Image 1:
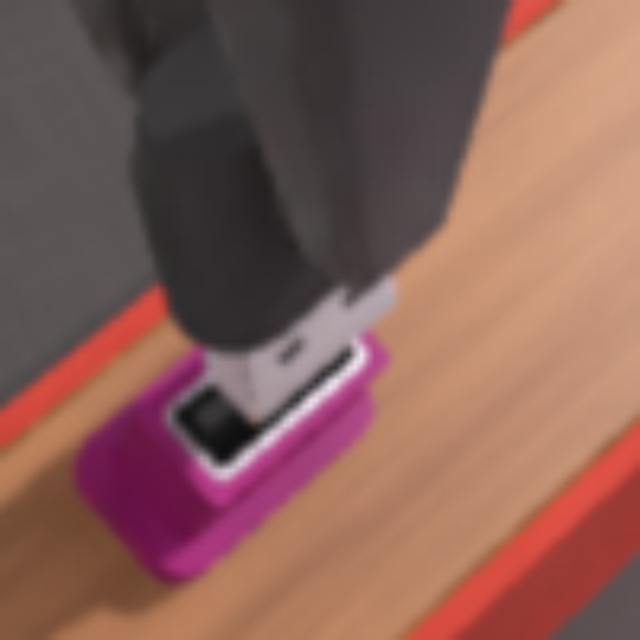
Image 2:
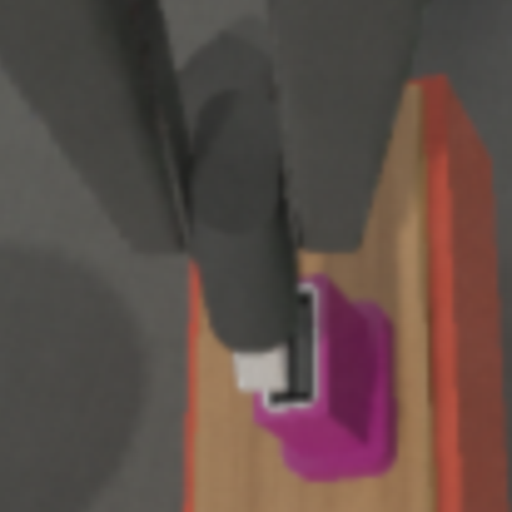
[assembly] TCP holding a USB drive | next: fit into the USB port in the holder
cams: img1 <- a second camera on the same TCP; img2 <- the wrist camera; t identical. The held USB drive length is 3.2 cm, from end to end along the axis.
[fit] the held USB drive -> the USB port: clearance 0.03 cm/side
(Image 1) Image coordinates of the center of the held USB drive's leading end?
[304, 341]
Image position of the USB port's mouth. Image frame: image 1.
[266, 385]
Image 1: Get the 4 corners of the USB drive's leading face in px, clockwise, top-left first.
[208, 379], [349, 257], [398, 302], [258, 426]
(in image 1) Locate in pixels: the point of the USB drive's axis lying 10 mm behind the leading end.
[292, 265]
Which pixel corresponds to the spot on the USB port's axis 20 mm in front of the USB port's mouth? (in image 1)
[335, 295]
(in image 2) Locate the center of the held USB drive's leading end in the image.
[264, 336]
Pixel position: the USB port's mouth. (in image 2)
[290, 347]
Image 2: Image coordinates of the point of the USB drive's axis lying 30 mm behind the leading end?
[238, 173]
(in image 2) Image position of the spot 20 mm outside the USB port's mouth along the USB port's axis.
[211, 276]
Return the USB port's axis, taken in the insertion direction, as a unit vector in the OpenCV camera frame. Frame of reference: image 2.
[0.32, 0.32, 0.89]
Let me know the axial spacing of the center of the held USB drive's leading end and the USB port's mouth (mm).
7.2 mm
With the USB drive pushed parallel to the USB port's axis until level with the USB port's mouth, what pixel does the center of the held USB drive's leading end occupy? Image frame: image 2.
[291, 359]
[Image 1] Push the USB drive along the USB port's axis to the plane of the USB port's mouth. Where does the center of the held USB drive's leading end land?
[280, 371]
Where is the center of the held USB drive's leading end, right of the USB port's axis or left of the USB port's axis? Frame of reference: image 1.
right
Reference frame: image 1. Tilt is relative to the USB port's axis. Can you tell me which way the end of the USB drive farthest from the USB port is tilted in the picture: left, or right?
Left
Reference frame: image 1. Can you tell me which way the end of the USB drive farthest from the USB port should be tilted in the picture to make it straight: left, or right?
Right
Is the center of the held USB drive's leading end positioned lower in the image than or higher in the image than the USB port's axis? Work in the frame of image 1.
higher
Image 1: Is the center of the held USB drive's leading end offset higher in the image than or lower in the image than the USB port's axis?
higher
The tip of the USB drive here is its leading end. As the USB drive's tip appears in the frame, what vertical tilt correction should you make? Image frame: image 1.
Tip tilted up
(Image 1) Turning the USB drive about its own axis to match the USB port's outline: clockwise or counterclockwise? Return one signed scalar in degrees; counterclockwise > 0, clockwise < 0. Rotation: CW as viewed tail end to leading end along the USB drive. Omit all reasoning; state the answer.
0
